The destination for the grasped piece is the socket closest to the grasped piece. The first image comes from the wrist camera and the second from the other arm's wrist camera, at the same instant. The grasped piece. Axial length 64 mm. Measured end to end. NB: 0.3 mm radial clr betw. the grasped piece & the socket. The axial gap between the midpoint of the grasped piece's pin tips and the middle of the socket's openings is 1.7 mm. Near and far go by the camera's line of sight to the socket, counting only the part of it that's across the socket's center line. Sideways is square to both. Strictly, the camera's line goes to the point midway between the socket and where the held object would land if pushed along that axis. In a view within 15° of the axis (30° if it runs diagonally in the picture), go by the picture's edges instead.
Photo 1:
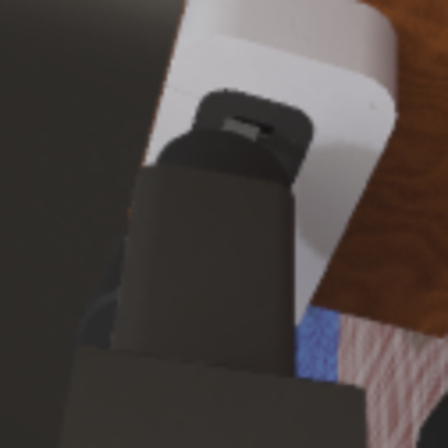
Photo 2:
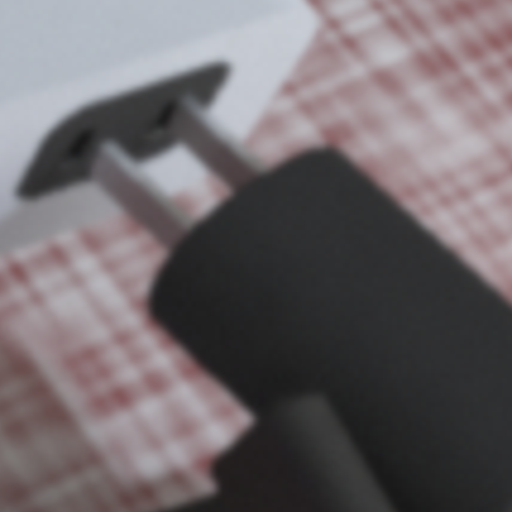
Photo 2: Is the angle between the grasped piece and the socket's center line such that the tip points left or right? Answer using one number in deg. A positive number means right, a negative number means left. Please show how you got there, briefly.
Tip at (136, 133)
50 mm back along its center line: (445, 423)
If it were straight, that would be at (364, 477)
The difference has a component of 97.8 px right
At about 9.41 px/mm, that's 97.8 / 9.41 = 10.4 mm
Its tail end leans asin(10.4 / 50) = 12° that way, so its tip points left
Final answer: -12
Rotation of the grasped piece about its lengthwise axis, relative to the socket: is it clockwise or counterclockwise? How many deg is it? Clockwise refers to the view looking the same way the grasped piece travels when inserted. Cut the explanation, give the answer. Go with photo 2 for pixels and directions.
Counterclockwise, 3 degrees
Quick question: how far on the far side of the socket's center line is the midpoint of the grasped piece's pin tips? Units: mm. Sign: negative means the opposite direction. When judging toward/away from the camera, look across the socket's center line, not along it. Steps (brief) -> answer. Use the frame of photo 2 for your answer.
Photo 2: tip at (136, 133), socket at (122, 133)
Photo 1: tip at (234, 154), socket at (245, 152)
Let g be the gap along the axis, d the offset away from photo 2's camera, and s the offset to the right in photo 2
s ≈ 1.4 mm
In photo 2 it looks 1.0 mm out along the axis: 0.93 g + 0.37 d = 1.0
In photo 1 it looks -1.9 mm across the axis (right is positive): 0.9 d - 0.45 s = -1.9
Solving: g = 1.6 mm, d = -1.4 mm
Final answer: -1.4
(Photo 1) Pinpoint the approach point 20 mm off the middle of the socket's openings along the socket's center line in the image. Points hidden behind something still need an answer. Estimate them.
(233, 226)
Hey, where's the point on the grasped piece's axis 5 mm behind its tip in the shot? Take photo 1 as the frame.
(229, 167)
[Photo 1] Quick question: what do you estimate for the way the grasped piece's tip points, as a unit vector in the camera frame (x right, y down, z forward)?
[0.13, -0.57, 0.81]
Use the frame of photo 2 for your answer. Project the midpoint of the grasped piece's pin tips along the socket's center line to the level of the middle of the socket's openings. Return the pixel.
(129, 123)
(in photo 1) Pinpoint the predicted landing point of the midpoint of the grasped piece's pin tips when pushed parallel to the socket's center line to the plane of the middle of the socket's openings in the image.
(235, 148)
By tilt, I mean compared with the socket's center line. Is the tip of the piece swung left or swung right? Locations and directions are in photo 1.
It's swung right.
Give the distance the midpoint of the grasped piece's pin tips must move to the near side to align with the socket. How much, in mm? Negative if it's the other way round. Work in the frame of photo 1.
-0.6
